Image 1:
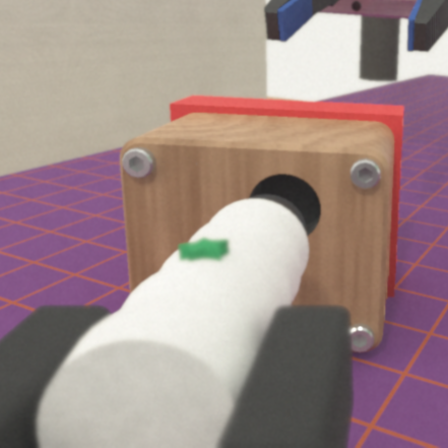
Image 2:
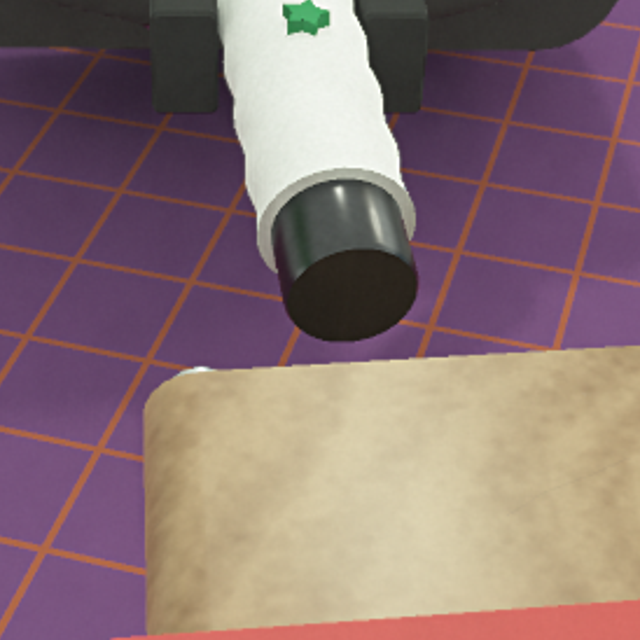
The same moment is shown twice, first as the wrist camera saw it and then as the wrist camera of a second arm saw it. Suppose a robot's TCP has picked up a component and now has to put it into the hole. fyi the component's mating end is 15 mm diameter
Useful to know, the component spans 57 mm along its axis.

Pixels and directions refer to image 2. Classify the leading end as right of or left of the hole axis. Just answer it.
Left
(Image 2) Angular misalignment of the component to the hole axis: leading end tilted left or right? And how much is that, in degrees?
Right, 3 deg
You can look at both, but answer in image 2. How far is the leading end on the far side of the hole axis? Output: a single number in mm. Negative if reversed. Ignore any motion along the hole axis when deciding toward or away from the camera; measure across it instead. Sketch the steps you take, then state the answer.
Image 2: leading end at (352, 297), hole at (393, 465)
Image 1: leading end at (267, 231), hole at (284, 208)
Let g be the gap along the axis, d the offset away from image 2's camera, and s the offset to the right in image 2
s ≈ -1.3 mm
In image 2 it looks 18.7 mm out along the axis: 0.72 g - 0.69 d = 18.7
In image 1 it looks 5.3 mm out along the axis: 0.41 g + 0.84 d + 0.36 s = 5.3
Solving: g = 22.2 mm, d = -4.0 mm
=> -4.0
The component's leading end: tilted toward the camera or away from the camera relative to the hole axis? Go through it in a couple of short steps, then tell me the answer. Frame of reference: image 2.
Leading end at (352, 297)
50 mm back along its center line: (286, 18)
If it were straight, that would be at (312, 51)
The difference has a component of 38.2 px toward the camera
At about 6.97 px/mm, that's 38.2 / 6.97 = 5.5 mm
Its rear end leans asin(5.5 / 50) = 6° that way, so its leading end points away from the camera
=> Away
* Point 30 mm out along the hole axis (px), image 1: (245, 267)
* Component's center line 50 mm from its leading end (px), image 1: (169, 383)
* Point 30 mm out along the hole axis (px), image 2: (361, 276)
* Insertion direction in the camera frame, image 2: [0.11, 0.72, -0.68]
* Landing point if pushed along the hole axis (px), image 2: (376, 440)
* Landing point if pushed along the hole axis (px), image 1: (292, 194)
